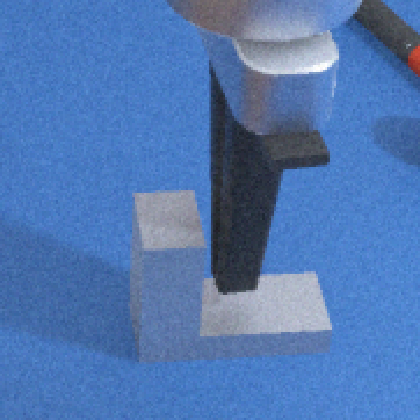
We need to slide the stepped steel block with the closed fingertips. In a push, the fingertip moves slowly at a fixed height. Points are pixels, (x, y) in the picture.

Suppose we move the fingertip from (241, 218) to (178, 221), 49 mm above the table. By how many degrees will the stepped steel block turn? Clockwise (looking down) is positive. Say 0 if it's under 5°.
-16
